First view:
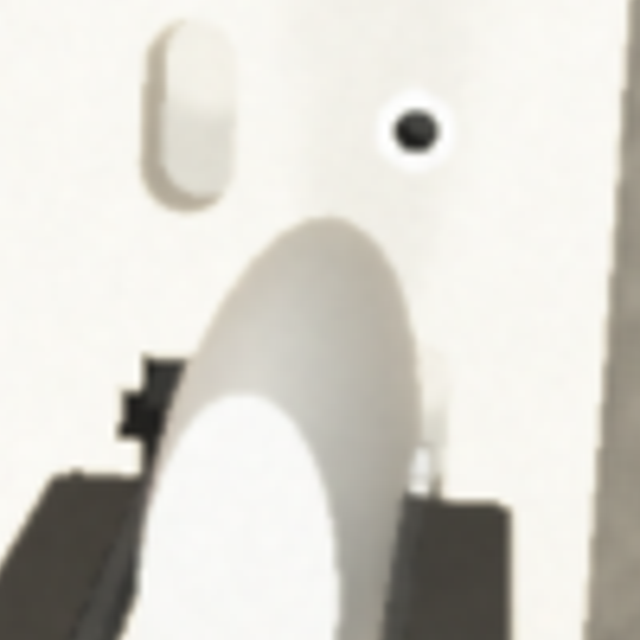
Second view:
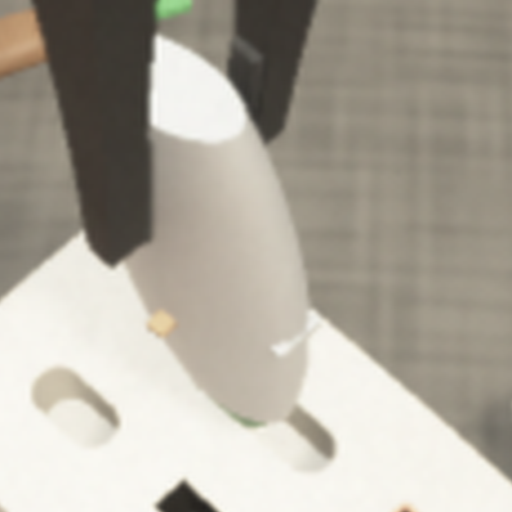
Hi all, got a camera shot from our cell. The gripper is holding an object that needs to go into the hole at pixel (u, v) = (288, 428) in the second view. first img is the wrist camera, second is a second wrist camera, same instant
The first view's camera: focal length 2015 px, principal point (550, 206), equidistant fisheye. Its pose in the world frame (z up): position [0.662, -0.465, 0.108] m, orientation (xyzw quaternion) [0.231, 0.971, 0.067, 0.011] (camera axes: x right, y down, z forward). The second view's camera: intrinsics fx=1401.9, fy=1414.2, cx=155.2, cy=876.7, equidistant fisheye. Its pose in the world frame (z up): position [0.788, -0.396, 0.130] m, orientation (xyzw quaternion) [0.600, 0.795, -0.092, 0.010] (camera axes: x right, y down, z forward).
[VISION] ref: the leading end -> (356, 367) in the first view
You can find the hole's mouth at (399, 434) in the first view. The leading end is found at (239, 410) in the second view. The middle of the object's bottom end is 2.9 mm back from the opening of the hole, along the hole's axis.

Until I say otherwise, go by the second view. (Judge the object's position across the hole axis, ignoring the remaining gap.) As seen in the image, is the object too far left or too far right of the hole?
Too far left
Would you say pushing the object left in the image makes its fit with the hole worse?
Yes
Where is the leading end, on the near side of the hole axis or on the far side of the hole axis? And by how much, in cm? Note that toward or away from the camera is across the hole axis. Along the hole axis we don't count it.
0.28 cm to the far side
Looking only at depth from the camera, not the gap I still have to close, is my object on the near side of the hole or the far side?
It's on the far side.
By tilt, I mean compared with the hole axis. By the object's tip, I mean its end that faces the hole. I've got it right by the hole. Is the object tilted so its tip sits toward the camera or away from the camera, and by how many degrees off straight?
Tip toward the camera, 2°
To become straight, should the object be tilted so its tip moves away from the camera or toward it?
It should be tilted so its tip moves away from the camera.
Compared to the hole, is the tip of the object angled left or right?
Right.
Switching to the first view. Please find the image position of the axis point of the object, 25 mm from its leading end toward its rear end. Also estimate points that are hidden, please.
(330, 419)
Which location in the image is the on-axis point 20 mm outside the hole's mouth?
(384, 492)
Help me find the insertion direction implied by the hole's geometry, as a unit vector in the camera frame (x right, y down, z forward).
[-0.01, -0.14, 0.99]
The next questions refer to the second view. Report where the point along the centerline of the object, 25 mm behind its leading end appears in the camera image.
(221, 329)
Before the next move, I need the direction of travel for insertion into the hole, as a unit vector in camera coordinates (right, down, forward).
[0.13, 0.13, 0.98]
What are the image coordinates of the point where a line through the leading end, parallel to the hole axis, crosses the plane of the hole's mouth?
(241, 418)
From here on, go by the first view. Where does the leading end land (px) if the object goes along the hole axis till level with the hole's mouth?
(359, 360)
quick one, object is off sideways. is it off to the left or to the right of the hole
to the left
